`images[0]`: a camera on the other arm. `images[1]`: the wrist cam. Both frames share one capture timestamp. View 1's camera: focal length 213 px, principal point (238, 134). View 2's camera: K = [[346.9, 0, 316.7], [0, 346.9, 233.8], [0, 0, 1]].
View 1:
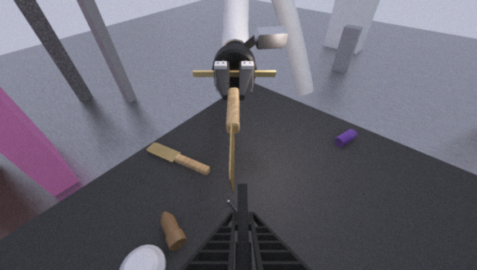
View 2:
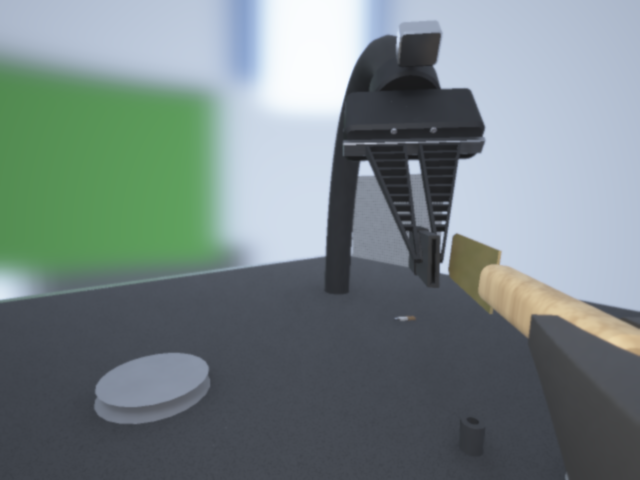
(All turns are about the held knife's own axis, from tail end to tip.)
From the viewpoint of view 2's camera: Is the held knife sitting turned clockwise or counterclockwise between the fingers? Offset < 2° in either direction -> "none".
Clockwise

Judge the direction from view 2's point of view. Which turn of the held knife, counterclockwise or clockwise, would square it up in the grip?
Counterclockwise

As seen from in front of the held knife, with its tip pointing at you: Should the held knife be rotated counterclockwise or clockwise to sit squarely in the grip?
Clockwise
